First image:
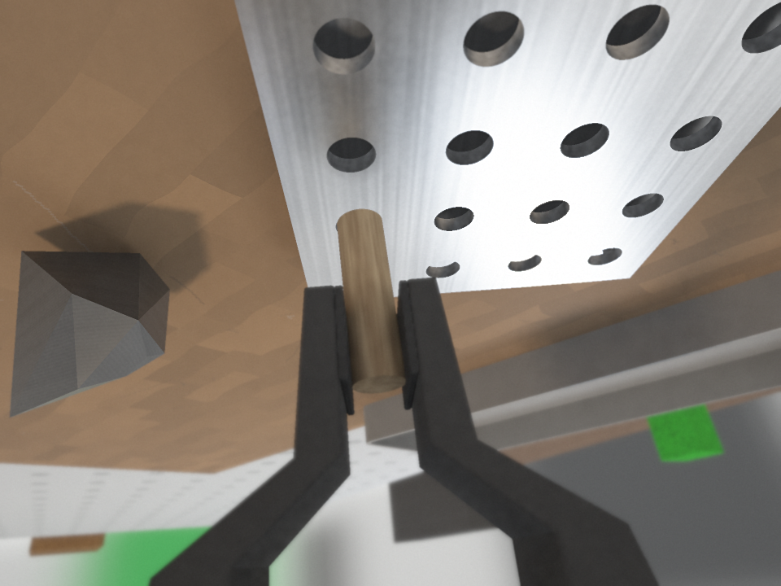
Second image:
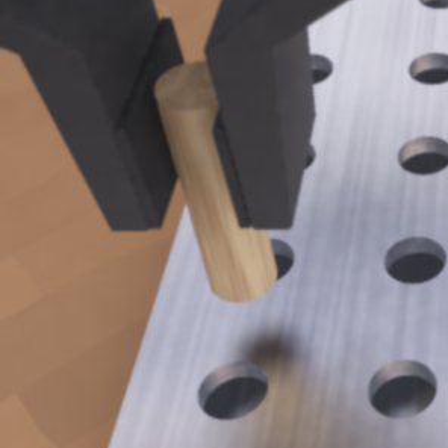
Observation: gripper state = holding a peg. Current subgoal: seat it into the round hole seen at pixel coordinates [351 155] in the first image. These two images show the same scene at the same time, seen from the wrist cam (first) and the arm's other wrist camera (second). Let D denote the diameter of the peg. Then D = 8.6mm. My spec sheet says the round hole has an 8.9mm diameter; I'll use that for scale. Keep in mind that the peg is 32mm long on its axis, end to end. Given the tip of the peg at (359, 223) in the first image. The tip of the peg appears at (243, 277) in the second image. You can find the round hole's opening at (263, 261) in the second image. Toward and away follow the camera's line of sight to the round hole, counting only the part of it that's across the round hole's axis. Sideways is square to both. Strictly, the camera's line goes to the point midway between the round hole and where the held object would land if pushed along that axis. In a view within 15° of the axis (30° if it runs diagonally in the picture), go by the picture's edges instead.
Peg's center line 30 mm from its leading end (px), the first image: (378, 373)
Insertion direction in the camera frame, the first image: [-0.10, -0.88, 0.47]
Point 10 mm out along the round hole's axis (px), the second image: (249, 212)
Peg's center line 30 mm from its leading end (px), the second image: (198, 98)
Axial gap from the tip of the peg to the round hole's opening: 8.0 mm
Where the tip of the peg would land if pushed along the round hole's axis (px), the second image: (254, 315)
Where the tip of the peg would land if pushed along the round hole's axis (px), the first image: (356, 190)

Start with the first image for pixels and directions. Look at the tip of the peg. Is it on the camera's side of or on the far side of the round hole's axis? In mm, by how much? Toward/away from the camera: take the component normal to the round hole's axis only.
Far side, 9.6 mm

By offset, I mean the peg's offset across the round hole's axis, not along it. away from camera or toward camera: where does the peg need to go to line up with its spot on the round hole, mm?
toward camera, 9.6 mm

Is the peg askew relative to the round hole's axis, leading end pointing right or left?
Left

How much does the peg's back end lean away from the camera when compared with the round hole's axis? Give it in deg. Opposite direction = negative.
-1

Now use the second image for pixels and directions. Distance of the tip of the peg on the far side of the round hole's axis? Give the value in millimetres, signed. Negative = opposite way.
-9.1

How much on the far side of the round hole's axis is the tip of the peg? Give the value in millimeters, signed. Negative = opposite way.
-9.1
